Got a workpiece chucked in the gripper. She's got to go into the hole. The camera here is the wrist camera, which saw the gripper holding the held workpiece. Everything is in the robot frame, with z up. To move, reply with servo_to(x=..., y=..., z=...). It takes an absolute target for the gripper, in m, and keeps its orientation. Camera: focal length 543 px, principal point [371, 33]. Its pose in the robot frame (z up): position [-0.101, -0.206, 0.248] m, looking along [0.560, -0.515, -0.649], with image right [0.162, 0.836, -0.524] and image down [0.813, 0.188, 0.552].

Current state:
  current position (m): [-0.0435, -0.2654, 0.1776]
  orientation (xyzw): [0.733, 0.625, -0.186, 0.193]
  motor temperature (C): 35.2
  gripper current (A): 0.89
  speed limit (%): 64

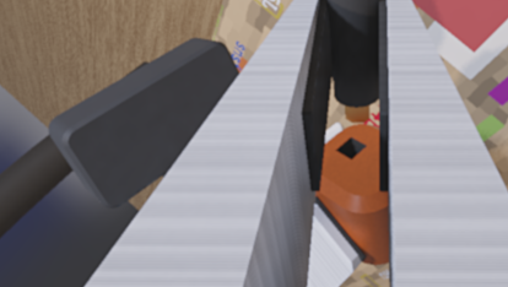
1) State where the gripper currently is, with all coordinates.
[-0.0435, -0.2654, 0.1776]
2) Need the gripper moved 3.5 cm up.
servo_to(x=-0.0435, y=-0.2654, z=0.2126)
